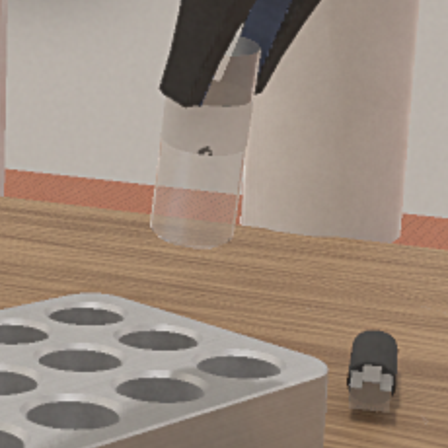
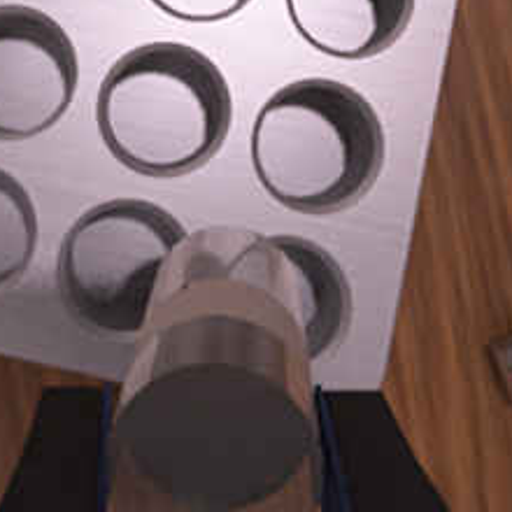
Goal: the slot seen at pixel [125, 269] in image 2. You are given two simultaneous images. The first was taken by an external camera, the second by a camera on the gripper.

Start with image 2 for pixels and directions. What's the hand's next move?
Tilt the gripped test tube's tail end 6 deg to the right and 9 deg toward the top of the picture, pivoting on its tip. Shift the gripped test tube 14.9 mm to the left and 1.6 mm toward the bottom of the picture. Then push it straight in.
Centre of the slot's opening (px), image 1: [160, 385]
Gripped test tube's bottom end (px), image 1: [191, 232]
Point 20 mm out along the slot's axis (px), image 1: [163, 307]
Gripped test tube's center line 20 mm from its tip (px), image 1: [201, 158]
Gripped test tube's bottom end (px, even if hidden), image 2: [226, 295]
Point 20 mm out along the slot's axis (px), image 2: [124, 289]
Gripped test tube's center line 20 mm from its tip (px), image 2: [222, 350]
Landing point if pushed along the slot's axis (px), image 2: [209, 259]
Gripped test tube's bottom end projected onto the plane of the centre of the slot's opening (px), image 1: [185, 369]
